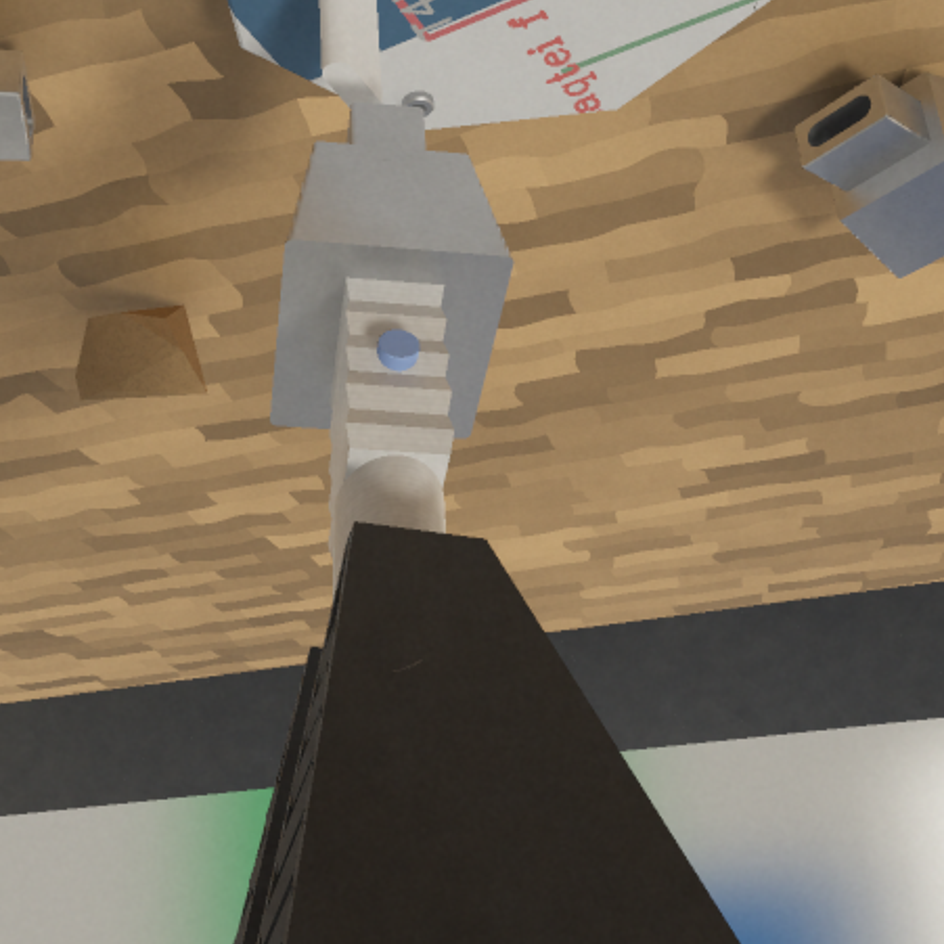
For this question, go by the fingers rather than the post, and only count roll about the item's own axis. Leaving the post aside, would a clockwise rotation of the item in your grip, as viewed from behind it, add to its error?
No
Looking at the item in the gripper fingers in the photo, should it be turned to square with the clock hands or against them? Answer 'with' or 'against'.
with
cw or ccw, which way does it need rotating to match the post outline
ccw
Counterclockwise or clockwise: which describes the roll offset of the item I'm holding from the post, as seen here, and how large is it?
Clockwise, 36°.
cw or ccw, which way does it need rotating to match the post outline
ccw
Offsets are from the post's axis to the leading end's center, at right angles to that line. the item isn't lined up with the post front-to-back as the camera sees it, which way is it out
forward, toward the camera
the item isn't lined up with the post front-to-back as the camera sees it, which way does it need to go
back, away from the camera
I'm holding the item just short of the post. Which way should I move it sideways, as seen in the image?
Left.
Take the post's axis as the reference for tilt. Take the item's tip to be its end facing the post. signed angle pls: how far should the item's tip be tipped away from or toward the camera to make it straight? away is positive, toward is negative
-17°
